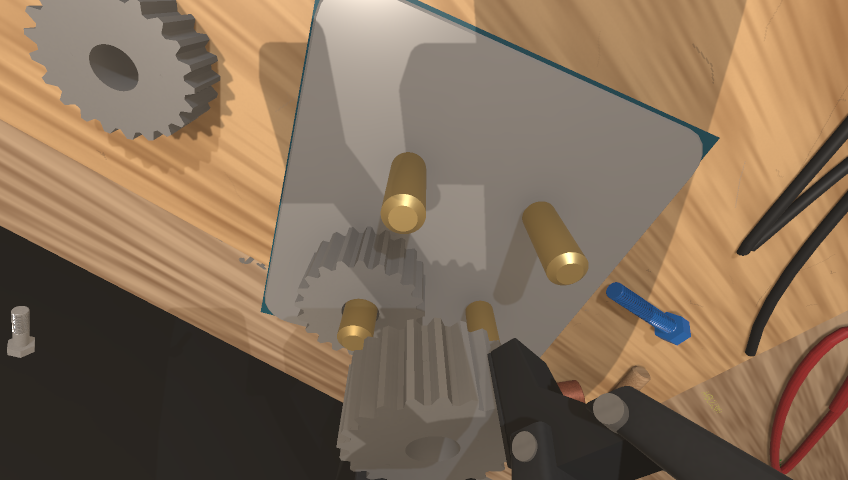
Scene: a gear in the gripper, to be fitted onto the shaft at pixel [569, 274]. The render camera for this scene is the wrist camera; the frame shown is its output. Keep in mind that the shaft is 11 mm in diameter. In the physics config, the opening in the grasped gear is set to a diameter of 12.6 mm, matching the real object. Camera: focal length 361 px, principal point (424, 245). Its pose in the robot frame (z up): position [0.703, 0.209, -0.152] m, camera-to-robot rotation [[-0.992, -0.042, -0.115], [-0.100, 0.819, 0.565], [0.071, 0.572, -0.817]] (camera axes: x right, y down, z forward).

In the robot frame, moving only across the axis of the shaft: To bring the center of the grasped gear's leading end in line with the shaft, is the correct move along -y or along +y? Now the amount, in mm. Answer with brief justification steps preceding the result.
Move right ≈ 41.9 mm, along [-0.93, -0.36, 0.07]
Move farther from the camera ≈ -14.3 mm, along [-0.36, 0.93, 0.05]
y: 41.9 × -0.36 + -14.3 × 0.93 = -28.4 mm
Answer: -y, 28.4 mm

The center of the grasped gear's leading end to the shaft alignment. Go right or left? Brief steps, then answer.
Leading end at (429, 371), shaft at (569, 274)
Gap along the axis ≈ 11.6 mm
Pushed straight on, it lands at (428, 339)
Its miss has a component of 151.3 px left
Scale that way ≈ 3.61 px/mm
Offset = 151.3 / 3.61 = 41.9 mm
Answer: Right

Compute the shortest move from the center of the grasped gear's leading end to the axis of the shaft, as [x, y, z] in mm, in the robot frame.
[-33.9, -28.3, 2.1]

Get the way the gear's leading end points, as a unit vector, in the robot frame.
[-0.04, -0.03, -1.00]

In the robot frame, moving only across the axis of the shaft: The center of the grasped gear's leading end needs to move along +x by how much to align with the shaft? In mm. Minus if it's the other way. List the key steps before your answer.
Move right ≈ 41.9 mm, along [-0.93, -0.36, 0.07]
Move farther from the camera ≈ -14.3 mm, along [-0.36, 0.93, 0.05]
x: 41.9 × -0.93 + -14.3 × -0.36 = -33.8 mm
Answer: -33.8

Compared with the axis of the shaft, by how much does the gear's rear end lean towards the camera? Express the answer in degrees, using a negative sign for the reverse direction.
-4

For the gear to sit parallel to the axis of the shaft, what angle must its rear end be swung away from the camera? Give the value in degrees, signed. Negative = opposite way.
-4

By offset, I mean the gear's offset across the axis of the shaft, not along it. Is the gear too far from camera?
Yes

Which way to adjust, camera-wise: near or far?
Near.

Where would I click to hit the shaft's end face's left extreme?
(556, 276)

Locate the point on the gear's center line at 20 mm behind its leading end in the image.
(432, 448)

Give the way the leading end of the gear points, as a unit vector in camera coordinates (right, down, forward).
[-0.03, -0.60, 0.80]

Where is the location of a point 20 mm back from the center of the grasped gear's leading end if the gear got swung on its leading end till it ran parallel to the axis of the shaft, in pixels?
(429, 446)

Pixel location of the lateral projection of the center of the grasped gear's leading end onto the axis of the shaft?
(586, 304)
